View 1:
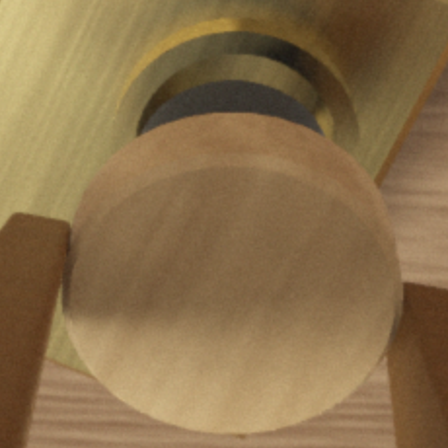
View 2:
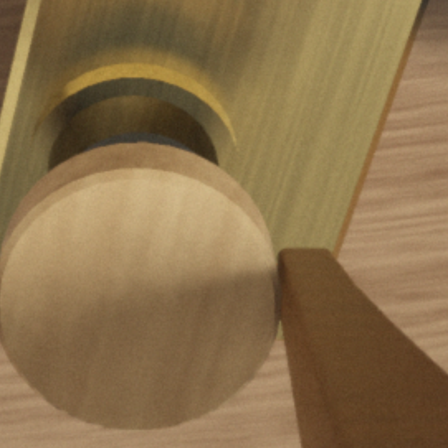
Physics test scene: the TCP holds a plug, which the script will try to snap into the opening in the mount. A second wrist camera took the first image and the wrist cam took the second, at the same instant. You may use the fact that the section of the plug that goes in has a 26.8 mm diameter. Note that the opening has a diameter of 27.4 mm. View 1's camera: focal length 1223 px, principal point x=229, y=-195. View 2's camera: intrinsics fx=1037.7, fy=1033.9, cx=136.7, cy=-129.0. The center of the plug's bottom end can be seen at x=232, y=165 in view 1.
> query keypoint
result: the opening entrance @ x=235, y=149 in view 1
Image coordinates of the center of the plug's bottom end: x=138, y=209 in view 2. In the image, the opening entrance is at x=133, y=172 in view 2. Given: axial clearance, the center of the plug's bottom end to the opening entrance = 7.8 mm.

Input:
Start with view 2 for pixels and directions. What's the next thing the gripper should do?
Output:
Swing the plug's back end 7° away from the camera, pivoting on its leading end. Move the plug 0.8 mm left and 1.5 mm toward the camera. Then slide it straight in.
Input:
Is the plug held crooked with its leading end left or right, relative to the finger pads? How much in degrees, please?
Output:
0°
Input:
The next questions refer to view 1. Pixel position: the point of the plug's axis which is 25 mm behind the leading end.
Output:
x=231, y=302
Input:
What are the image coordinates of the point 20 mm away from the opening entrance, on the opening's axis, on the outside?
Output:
x=238, y=229
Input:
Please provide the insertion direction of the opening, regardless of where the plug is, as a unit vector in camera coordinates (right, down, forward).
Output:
[-0.01, -0.20, 0.98]
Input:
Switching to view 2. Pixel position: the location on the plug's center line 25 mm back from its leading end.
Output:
x=136, y=305
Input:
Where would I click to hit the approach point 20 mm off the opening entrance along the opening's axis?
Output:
x=132, y=252
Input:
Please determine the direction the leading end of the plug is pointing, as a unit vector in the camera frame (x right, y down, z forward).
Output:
[0.01, -0.17, 0.98]
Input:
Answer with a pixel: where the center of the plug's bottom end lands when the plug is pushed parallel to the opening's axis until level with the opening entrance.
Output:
x=138, y=180
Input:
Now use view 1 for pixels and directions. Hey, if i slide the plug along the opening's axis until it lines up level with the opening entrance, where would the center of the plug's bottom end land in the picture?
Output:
x=232, y=137
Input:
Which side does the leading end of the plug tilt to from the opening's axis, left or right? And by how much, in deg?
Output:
Right, 1°
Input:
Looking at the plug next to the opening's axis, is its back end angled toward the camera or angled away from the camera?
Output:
Away
